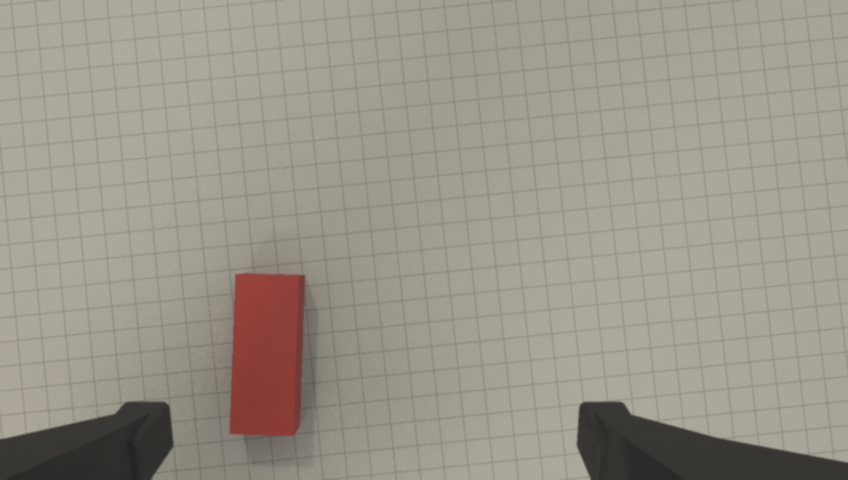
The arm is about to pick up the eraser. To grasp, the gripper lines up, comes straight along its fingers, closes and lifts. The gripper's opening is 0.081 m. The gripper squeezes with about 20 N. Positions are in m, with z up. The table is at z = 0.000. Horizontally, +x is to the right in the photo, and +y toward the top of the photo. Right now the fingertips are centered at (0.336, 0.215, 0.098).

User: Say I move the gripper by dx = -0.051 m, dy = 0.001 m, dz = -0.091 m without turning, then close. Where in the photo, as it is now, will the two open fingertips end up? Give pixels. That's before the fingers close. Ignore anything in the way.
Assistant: (128, 352) and (365, 352)

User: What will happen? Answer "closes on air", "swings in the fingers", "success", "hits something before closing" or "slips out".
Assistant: success

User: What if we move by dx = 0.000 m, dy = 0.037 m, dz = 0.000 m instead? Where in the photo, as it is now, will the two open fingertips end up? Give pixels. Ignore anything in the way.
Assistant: (174, 239) and (576, 239)

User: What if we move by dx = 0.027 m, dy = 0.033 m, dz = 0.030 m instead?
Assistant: (275, 263) and (799, 263)

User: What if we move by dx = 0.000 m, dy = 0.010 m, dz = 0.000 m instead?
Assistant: (172, 373) and (576, 373)
